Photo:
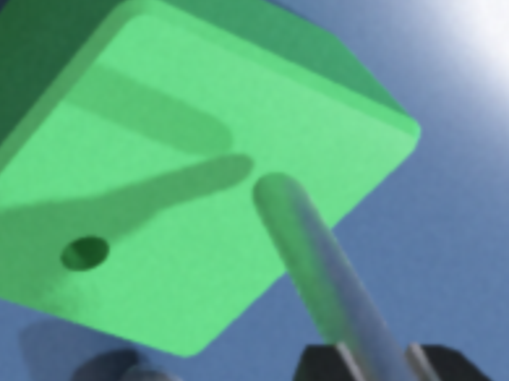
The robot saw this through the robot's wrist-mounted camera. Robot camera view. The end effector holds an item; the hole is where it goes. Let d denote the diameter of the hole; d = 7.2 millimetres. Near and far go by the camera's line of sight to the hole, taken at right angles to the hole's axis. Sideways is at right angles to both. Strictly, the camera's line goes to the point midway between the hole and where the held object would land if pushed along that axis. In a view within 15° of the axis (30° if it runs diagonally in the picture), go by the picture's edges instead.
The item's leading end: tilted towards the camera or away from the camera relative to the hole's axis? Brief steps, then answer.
Leading end at (269, 179)
20 mm back along its center line: (344, 314)
If it were straight, that would be at (360, 314)
The difference has a component of 5.4 px towards the camera
At about 5.16 px/mm, that's 5.4 / 5.16 = 1.0 mm
Its rear end leans asin(1.0 / 20) = 3° that way, so its leading end points away from the camera
=> away
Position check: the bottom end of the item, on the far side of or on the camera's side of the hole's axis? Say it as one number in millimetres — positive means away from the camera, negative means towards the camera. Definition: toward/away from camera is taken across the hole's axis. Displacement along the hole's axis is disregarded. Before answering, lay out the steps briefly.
Leading end at (269, 179), hole at (85, 254)
Gap along the axis ≈ 3.2 mm
Pushed straight in, it lands at (257, 161)
Its miss has a component of 15.0 px towards the camera
Scale that way ≈ 4.83 px/mm
Offset = 15.0 / 4.83 = 3.1 mm
=> -3.1
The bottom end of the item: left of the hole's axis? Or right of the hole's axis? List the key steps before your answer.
Leading end at (269, 179), hole at (85, 254)
Gap along the axis ≈ 3.2 mm
Pushed straight in, it lands at (257, 161)
Its miss has a component of 195.8 px right
Scale that way ≈ 7.36 px/mm
Offset = 195.8 / 7.36 = 26.6 mm
=> right
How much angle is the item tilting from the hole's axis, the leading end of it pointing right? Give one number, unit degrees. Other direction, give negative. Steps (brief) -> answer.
Leading end at (269, 179)
20 mm back along its center line: (344, 314)
If it were straight, that would be at (360, 314)
The difference has a component of 15.0 px left
At about 9.17 px/mm, that's 15.0 / 9.17 = 1.6 mm
Its rear end leans asin(1.6 / 20) = 5° that way, so its leading end points right
=> 5
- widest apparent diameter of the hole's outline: 51 px
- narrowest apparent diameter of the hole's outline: 33 px
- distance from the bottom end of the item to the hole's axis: 26.8 mm
